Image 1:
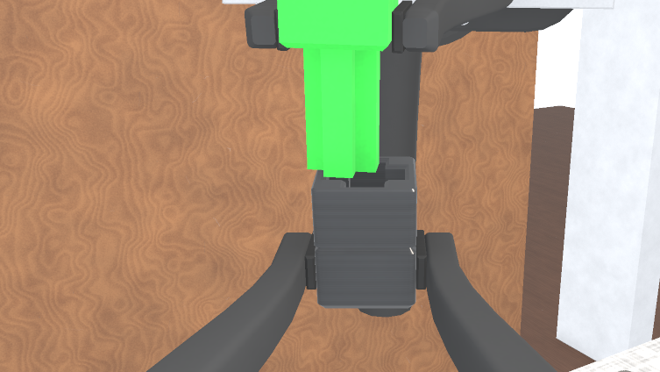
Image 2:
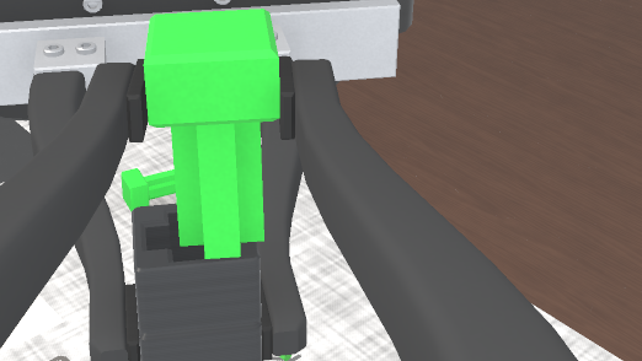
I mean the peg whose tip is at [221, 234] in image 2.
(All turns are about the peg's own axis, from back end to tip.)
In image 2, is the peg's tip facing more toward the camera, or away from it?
away
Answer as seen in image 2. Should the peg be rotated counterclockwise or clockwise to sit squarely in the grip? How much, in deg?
clockwise, 3°
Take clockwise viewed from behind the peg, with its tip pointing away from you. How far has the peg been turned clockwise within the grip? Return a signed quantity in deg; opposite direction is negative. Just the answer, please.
-3
